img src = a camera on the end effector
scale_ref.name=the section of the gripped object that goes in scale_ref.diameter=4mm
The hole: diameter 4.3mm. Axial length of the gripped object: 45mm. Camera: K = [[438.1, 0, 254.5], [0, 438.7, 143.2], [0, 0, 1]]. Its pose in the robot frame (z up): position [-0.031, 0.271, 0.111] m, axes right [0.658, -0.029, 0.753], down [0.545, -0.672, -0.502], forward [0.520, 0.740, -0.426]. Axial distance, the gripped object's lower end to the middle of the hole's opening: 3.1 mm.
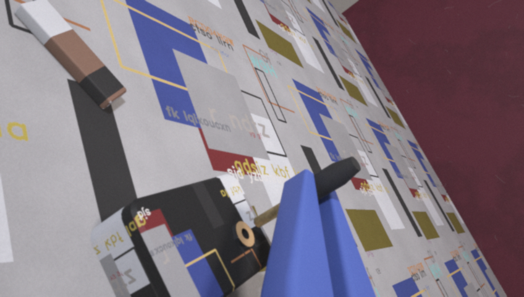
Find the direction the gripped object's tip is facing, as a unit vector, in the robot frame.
[0.04, 0.01, -1.00]
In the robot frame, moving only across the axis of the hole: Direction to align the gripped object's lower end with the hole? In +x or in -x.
-x
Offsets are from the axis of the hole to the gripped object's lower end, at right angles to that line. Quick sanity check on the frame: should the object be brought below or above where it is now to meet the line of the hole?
Below
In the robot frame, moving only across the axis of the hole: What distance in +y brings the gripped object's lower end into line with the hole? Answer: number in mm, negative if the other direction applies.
-5
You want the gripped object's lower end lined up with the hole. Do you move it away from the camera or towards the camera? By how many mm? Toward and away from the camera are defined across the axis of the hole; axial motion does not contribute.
towards, 5 mm
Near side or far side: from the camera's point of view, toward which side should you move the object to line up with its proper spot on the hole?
Near side
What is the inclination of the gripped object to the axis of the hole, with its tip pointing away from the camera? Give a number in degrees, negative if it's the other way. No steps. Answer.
2
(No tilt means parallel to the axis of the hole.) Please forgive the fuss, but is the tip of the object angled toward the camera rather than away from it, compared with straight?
No
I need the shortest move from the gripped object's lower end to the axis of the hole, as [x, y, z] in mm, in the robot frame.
[-2.8, -4.7, 0.0]
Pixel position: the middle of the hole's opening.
[245, 233]
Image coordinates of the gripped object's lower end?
[256, 223]
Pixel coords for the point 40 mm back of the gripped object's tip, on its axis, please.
[343, 171]
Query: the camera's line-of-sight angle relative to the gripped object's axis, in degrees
57°
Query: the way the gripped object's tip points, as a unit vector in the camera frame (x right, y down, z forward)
[-0.72, 0.52, 0.46]
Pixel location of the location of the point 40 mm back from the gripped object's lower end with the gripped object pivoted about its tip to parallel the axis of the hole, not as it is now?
[346, 172]
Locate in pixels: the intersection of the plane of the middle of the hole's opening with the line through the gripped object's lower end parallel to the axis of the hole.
[250, 226]
